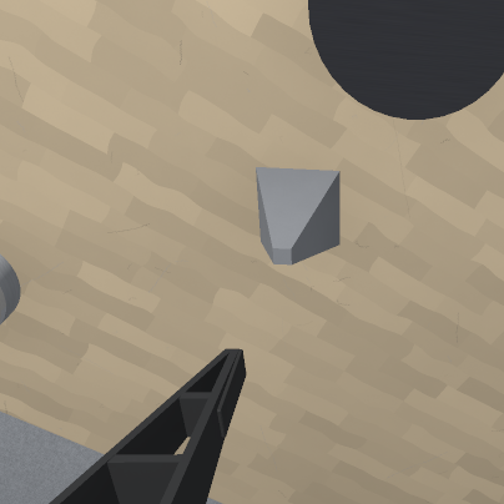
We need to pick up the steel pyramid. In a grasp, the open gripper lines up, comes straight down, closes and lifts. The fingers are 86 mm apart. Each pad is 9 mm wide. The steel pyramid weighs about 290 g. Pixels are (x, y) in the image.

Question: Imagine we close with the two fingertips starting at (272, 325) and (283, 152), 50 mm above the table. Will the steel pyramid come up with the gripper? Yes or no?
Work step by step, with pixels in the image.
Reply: Way in: clear.
The fingers overlap it by 3 mm from their tips.
Width at the pads: 10 mm
Once gripped, the pads press on it about 20° from head-on.
Weight: about 290 g
Center of mass: (294, 220), 2 mm horizontally from the middle of where it's gripped
The pads can hold that.
Answer: Yes
